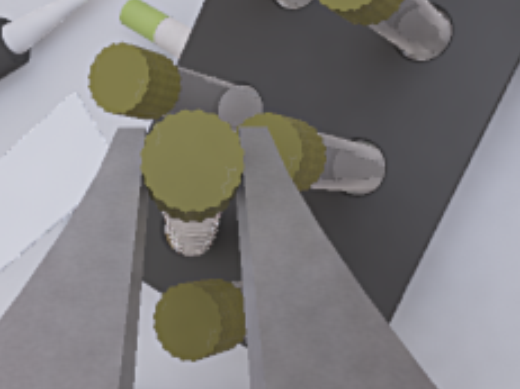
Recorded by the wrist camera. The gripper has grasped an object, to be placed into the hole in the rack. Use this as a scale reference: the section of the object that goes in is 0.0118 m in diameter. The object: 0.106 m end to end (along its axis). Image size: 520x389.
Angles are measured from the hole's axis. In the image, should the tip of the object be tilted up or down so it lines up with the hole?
up
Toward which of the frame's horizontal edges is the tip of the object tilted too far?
Toward the bottom edge
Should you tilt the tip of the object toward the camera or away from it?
toward
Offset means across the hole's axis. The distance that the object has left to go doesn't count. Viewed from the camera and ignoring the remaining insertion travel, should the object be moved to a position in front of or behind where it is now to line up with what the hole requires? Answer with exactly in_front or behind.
behind
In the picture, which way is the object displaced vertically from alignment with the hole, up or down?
Down
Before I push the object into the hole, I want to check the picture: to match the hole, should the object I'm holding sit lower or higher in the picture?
higher
